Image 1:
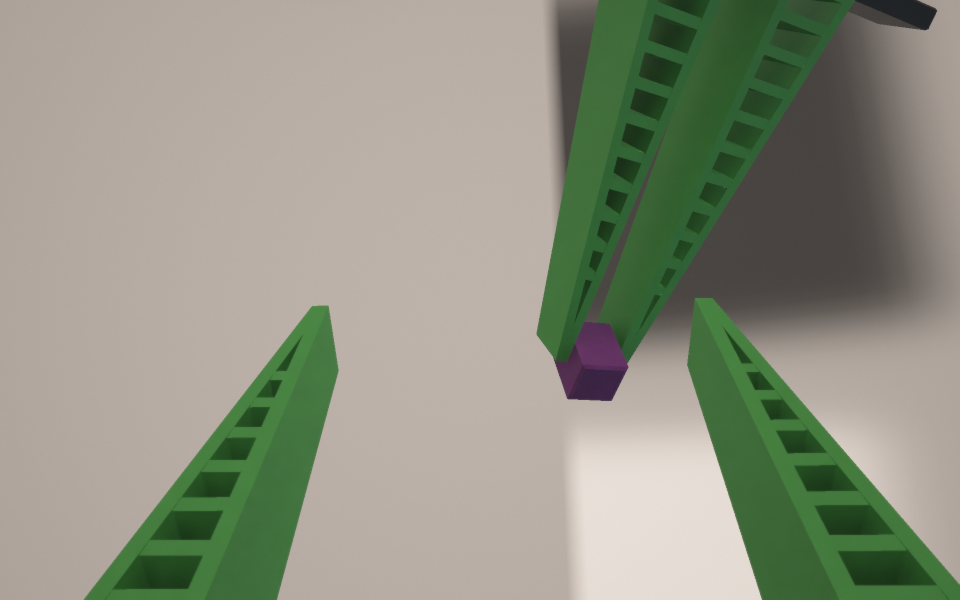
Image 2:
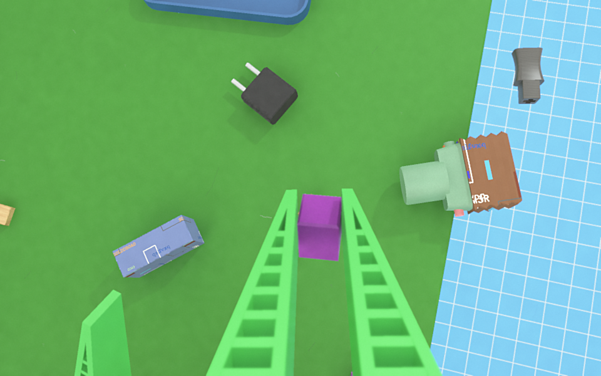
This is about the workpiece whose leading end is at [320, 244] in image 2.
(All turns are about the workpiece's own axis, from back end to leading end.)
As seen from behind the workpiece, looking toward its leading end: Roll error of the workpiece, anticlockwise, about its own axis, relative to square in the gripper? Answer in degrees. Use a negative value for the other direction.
-8
